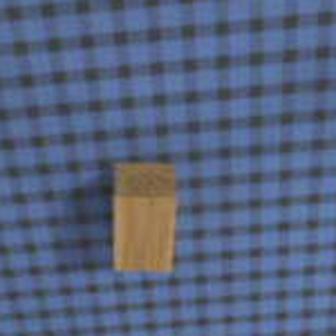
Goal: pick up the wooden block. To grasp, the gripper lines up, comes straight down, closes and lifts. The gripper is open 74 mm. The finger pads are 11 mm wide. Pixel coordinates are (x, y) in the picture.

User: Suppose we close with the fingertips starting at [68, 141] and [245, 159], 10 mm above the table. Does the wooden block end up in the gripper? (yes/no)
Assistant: no
